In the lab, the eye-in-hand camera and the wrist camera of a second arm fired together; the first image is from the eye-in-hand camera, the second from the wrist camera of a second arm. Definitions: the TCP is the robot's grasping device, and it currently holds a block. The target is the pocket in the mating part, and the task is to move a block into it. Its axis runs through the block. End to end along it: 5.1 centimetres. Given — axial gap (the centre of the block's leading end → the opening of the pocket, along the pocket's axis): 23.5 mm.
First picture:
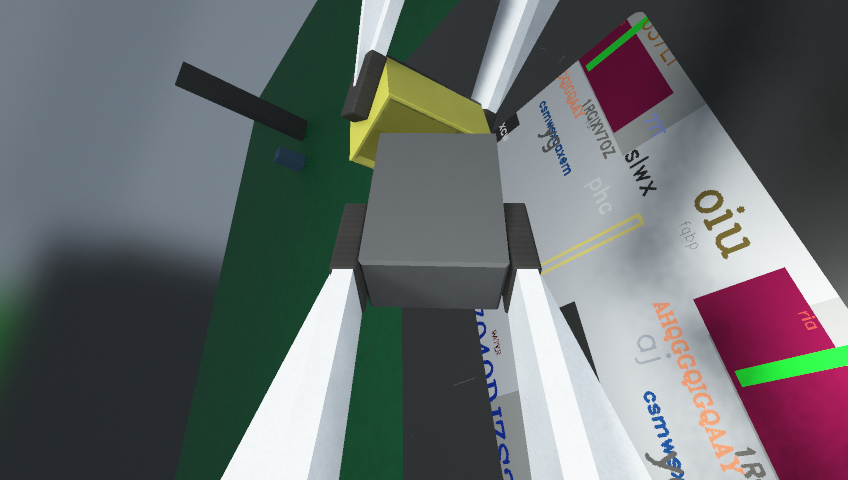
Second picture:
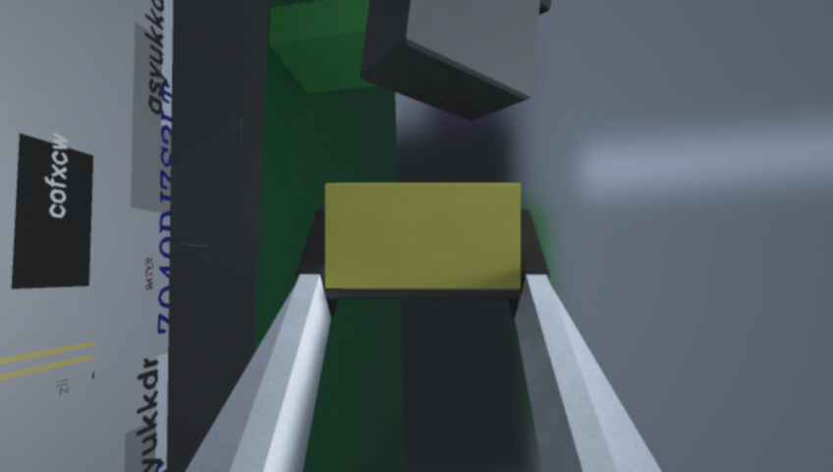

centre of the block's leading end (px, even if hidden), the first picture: [437, 159]
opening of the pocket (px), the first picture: [421, 152]
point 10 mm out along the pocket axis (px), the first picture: [424, 168]
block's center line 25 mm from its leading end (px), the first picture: [435, 214]
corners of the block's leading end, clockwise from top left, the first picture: [382, 133], [493, 133], [486, 182], [389, 181]
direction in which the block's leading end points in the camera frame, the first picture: [0.04, -0.79, 0.61]
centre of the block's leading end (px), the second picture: [444, 90]
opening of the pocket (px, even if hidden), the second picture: [422, 190]
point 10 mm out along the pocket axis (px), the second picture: [422, 155]
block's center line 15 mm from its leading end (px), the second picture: [451, 33]
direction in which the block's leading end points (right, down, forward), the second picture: [-0.12, 0.99, -0.08]
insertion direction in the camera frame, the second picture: [0.00, 1.00, 0.00]
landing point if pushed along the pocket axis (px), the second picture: [444, 183]
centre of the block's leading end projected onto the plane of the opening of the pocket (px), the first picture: [430, 118]
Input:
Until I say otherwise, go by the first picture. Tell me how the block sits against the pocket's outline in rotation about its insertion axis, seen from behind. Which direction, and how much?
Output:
Counterclockwise, 33 degrees
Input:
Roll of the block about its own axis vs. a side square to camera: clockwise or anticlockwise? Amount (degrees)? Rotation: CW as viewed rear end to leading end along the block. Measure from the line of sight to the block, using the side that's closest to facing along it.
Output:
anticlockwise, 1°
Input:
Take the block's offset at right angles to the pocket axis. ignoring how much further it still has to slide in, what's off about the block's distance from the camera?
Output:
it's too close
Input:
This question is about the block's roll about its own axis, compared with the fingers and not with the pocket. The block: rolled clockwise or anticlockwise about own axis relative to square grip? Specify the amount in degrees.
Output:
0°
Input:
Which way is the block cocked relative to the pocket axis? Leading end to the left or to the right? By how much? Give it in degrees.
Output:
right, 8°
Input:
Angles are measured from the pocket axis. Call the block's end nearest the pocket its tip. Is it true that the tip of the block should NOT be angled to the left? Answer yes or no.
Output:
no
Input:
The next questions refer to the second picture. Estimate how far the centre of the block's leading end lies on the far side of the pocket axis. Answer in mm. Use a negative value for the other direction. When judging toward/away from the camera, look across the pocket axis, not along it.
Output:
-15
